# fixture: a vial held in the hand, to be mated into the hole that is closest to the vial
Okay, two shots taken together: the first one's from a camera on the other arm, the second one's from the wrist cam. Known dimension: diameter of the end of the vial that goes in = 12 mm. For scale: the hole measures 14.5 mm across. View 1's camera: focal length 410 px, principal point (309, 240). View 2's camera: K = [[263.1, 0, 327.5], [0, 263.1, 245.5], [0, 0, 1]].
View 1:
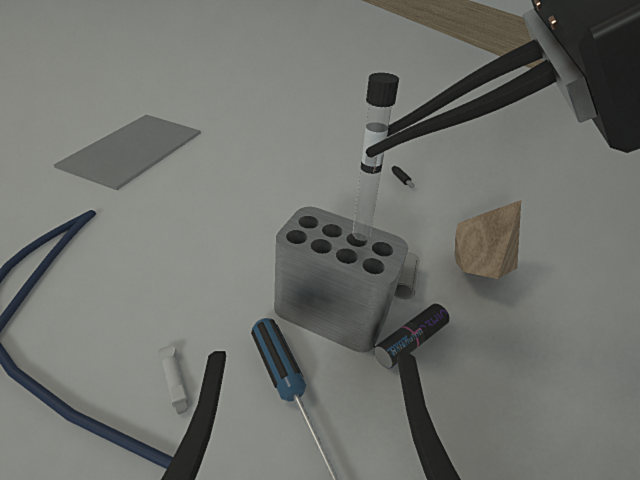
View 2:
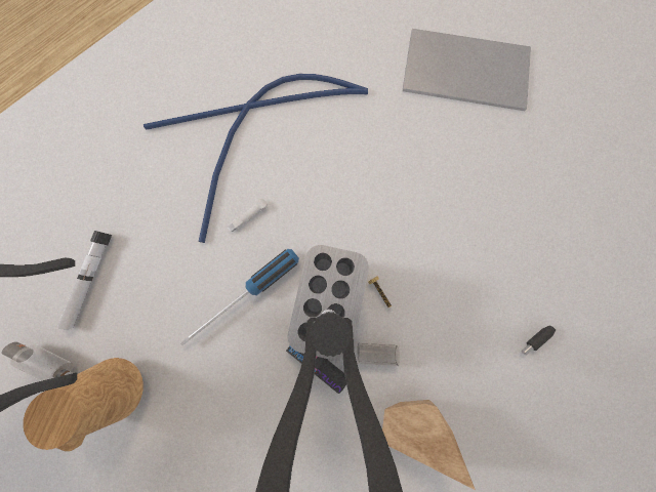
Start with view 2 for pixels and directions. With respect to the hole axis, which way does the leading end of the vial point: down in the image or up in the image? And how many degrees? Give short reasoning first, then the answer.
Leading end at (328, 317)
50 mm back along its center line: (329, 323)
If it were straight, that would be at (329, 327)
The difference has a component of 4.6 px up in the image
At about 1.88 px/mm, that's 4.6 / 1.88 = 2.4 mm
Its rear end leans asin(2.4 / 50) = 3° that way, so its leading end points down in the image
So: down, 3°

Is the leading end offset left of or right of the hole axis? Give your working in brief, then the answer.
Leading end at (328, 317), hole at (335, 313)
Gap along the axis ≈ 9.4 mm
Pushed straight in, it lands at (328, 316)
Its miss has a component of 7.1 px left
Scale that way ≈ 1.29 px/mm
Offset = 7.1 / 1.29 = 5.5 mm
So: left

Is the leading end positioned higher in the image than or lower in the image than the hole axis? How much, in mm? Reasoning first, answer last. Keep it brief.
Leading end at (328, 317), hole at (335, 313)
Gap along the axis ≈ 9.4 mm
Pushed straight in, it lands at (328, 316)
Its miss has a component of 3.1 px down in the image
Scale that way ≈ 1.33 px/mm
Offset = 3.1 / 1.33 = 2.3 mm
So: lower, 2.3 mm
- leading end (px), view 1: (361, 235)
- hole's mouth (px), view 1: (357, 239)
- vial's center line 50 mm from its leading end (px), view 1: (370, 168)
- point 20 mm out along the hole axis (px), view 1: (361, 216)
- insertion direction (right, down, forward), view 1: [-0.07, 0.75, 0.66]
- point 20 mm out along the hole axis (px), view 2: (336, 315)
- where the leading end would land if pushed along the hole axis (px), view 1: (359, 245)
